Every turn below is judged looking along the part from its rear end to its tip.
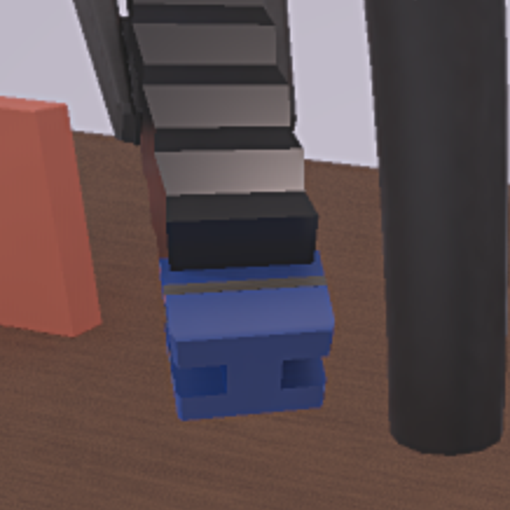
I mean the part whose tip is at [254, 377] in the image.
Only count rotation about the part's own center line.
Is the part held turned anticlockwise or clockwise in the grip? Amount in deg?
Clockwise, 7°
